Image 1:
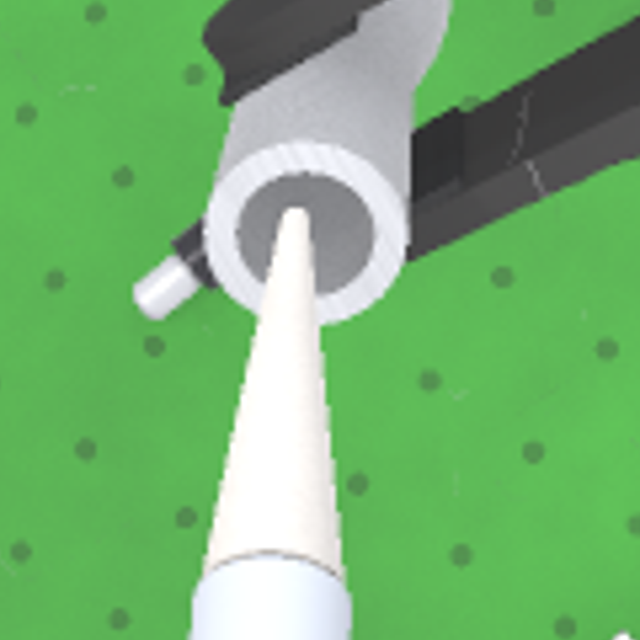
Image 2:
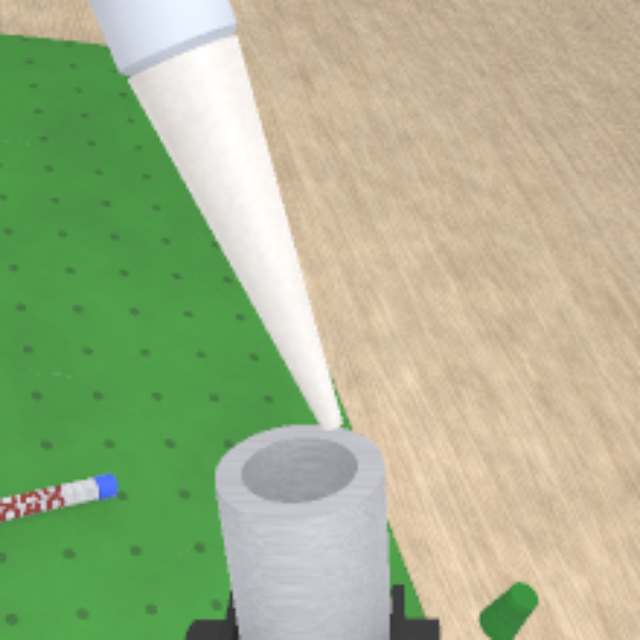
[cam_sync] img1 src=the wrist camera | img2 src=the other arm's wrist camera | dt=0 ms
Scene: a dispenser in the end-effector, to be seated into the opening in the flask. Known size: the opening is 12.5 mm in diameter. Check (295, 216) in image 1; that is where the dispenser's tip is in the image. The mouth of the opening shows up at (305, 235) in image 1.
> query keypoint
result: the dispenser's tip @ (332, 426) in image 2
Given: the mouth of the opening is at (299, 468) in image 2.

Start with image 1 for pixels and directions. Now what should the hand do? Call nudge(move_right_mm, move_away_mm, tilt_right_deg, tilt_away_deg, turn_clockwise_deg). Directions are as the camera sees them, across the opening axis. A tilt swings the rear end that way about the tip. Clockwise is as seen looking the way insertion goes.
nudge(1.1, 4.5, -4, -22, 0)
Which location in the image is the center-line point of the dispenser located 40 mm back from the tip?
(272, 595)
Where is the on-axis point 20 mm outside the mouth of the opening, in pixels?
(291, 331)
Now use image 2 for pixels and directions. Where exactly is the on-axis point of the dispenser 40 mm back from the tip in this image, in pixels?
(181, 55)
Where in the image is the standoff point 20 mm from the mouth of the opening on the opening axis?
(283, 299)
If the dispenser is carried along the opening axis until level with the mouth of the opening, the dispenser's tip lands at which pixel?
(336, 479)
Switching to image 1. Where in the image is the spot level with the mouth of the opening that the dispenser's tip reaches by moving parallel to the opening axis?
(300, 187)
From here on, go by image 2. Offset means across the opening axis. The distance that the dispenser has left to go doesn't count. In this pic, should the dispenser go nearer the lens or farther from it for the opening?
Farther
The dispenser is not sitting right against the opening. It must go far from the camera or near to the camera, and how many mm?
Far from the camera, by 2.7 mm.
